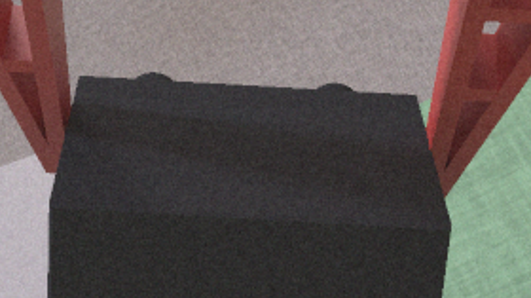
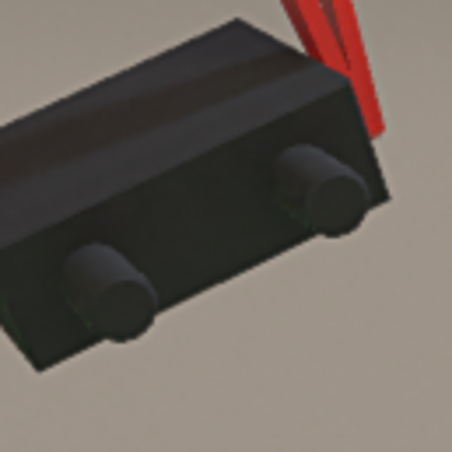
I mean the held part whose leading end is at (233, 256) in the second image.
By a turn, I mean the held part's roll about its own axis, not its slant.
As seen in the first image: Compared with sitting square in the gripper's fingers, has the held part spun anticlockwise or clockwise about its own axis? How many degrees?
1° clockwise
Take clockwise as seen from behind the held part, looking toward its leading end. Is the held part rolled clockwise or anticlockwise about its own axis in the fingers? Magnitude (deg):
1° clockwise
